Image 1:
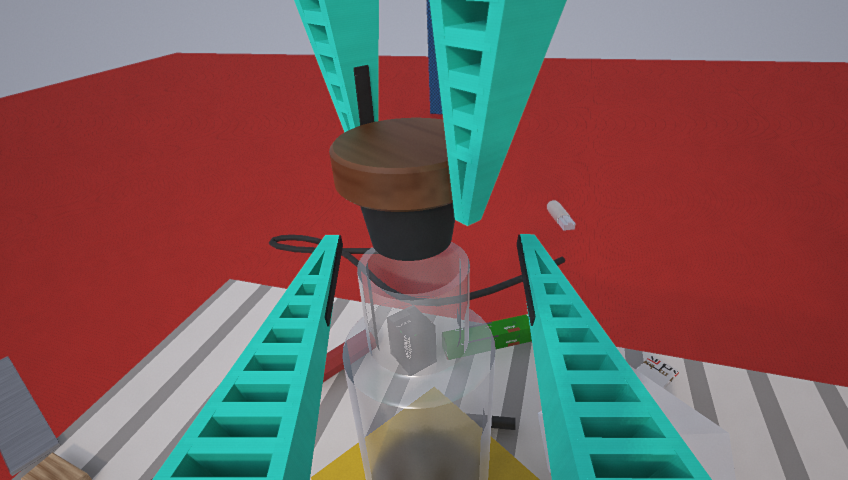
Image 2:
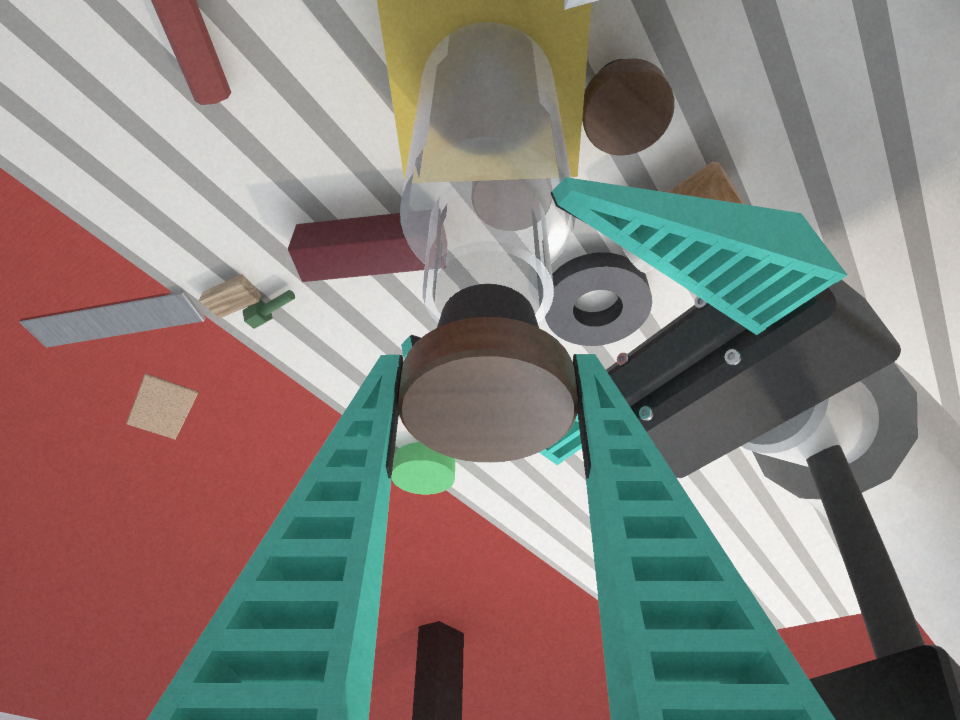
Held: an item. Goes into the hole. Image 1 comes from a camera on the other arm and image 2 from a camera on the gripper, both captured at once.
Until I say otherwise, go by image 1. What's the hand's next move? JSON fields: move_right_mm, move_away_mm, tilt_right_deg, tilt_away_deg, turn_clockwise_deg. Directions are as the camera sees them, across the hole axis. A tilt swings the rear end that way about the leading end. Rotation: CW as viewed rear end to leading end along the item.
{"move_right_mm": 0.0, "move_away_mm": 0.0, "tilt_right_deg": 0, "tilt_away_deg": 0, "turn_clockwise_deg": 0}
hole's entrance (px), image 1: (413, 264)
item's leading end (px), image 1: (411, 238)
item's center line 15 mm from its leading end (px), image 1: (408, 191)
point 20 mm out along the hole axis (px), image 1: (409, 204)
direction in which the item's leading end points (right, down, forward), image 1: [0.04, 0.85, 0.53]
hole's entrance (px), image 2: (487, 295)
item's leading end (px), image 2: (488, 319)
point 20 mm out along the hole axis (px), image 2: (488, 351)
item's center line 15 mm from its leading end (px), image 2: (488, 364)
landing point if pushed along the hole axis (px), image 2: (488, 295)
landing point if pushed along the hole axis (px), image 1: (413, 264)
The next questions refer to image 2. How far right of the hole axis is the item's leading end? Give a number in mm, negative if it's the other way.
0.0
